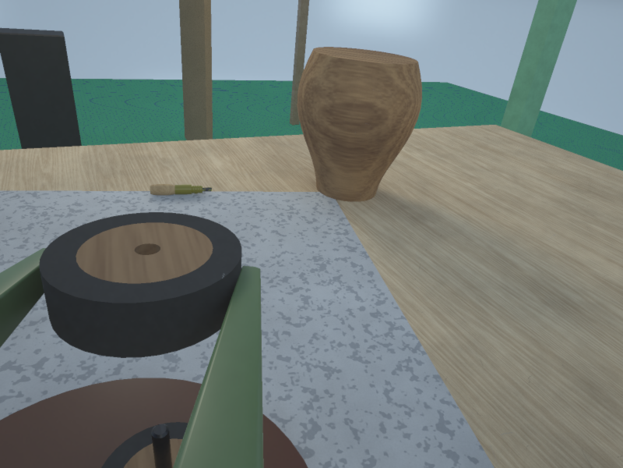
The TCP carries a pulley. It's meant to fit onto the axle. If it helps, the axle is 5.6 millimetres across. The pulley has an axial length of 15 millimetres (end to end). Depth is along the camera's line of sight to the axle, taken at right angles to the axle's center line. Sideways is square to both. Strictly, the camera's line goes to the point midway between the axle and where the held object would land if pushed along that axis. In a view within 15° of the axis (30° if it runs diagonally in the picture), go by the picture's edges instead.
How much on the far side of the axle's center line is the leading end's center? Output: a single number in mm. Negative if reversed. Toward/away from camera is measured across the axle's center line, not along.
-0.8
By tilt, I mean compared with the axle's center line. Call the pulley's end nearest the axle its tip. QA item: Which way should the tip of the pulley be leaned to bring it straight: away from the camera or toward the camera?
The tip should be leaned 3° away from the camera.
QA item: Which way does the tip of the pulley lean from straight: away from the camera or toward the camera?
The tip leans 3° toward the camera.
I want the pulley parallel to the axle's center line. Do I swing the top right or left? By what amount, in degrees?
Left, 1°
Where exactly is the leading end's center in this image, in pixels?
(151, 299)
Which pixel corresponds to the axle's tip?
(160, 429)
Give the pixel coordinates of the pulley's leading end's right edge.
(238, 288)
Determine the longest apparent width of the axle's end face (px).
13 px
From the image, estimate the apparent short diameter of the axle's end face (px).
10 px
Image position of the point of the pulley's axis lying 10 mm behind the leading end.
(149, 267)
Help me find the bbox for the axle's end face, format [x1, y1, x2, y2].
[153, 424, 166, 434]
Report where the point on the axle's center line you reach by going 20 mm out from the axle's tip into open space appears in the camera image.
(155, 386)
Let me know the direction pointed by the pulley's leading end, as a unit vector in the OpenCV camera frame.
[-0.09, 0.90, 0.43]
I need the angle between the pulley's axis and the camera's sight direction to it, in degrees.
56°
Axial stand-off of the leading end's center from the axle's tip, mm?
54.0 mm
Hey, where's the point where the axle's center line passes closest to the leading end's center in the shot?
(146, 297)
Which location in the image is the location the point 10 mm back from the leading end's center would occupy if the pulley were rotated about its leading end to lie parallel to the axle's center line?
(148, 268)
